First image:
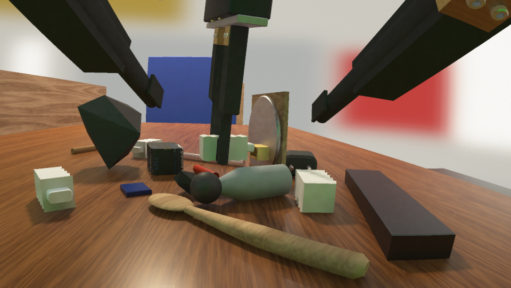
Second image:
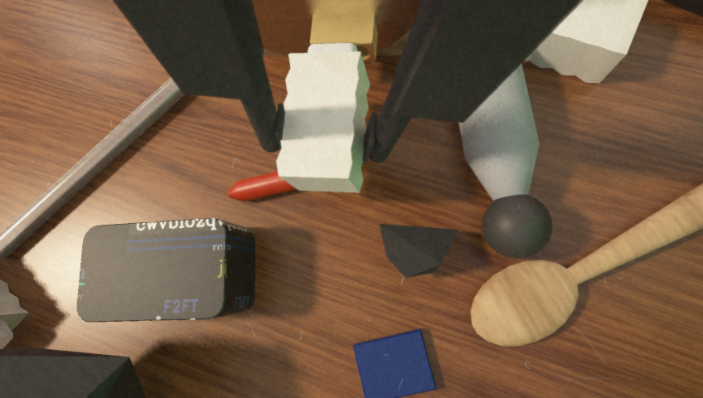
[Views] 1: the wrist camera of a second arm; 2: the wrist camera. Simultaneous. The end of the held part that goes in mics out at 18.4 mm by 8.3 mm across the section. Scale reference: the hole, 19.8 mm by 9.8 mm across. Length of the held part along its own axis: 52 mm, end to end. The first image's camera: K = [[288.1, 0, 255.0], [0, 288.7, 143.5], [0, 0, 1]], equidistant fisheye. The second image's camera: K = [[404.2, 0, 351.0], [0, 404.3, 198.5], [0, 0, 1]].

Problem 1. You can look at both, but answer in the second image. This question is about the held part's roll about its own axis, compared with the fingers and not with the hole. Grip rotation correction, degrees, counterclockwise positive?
-15.0°

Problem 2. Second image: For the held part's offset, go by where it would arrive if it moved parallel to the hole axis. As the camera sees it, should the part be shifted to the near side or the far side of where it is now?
the far side

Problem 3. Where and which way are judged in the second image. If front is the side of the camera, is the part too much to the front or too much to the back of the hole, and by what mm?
Too much to the front, 4 mm.

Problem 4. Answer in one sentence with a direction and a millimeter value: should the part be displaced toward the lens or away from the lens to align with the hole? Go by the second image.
It should be displaced 4 mm away from the lens.

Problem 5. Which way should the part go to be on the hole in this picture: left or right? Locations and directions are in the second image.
right

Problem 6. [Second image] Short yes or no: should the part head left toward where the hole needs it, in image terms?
No
